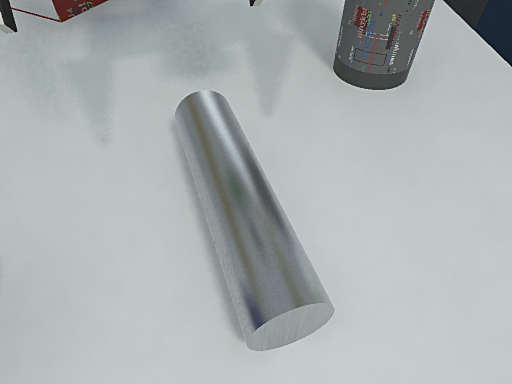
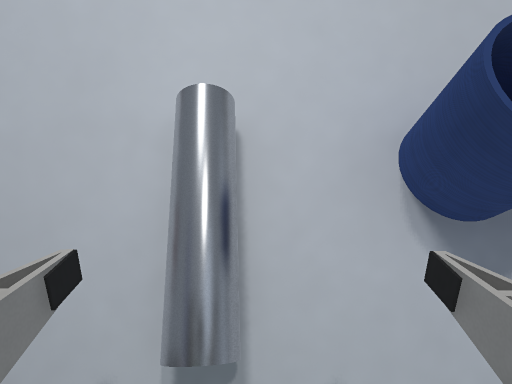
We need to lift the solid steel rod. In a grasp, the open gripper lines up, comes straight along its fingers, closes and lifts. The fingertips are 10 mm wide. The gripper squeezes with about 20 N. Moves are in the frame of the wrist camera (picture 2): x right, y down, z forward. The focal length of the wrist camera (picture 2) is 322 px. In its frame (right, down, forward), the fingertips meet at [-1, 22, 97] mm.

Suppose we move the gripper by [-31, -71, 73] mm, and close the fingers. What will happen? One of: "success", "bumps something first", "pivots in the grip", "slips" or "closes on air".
closes on air
